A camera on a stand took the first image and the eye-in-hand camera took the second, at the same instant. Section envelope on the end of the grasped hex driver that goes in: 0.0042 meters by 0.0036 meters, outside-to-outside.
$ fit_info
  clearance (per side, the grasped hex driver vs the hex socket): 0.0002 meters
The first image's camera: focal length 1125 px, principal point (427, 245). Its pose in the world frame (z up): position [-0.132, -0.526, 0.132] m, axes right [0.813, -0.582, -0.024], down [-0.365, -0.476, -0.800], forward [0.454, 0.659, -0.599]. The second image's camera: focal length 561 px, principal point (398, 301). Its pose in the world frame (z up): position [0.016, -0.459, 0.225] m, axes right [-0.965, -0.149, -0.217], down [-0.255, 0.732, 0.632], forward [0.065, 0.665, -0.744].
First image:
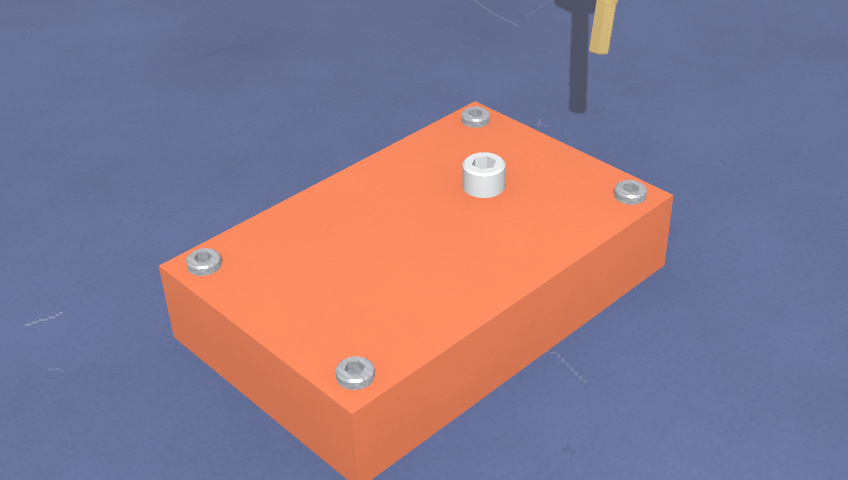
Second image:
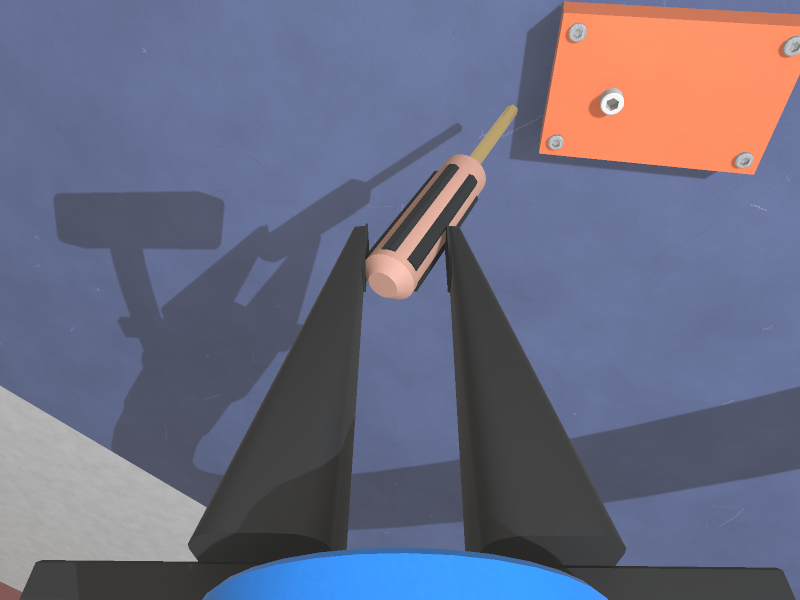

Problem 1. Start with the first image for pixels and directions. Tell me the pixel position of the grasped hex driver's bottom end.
(598, 52)

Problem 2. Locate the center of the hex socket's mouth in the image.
(484, 162)

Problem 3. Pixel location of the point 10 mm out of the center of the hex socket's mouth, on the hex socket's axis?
(484, 114)

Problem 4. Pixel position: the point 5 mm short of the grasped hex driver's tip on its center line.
(602, 26)

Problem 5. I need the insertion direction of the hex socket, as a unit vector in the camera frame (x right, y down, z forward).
[0.02, 0.80, 0.60]

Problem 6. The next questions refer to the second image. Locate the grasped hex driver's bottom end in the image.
(512, 109)

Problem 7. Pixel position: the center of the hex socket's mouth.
(612, 104)

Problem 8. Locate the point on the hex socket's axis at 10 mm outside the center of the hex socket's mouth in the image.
(614, 115)

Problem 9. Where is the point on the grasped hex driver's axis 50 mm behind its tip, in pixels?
(459, 182)

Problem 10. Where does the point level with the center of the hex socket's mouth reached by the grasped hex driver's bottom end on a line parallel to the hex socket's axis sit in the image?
(514, 100)

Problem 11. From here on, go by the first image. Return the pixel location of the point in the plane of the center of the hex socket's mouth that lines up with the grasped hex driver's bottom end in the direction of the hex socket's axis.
(595, 93)

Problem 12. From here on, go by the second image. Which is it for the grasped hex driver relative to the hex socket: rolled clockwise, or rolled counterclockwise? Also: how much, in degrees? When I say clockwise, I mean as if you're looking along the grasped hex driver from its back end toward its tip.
0°

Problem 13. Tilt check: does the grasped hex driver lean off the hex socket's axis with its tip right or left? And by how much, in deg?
right, 14°

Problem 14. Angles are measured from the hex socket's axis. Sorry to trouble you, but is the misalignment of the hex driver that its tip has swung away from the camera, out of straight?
No

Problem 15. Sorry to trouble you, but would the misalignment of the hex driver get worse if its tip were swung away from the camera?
No

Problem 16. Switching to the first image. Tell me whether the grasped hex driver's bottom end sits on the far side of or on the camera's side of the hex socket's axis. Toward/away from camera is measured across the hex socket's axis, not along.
far side

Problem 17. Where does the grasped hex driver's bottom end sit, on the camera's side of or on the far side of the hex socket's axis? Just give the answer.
far side
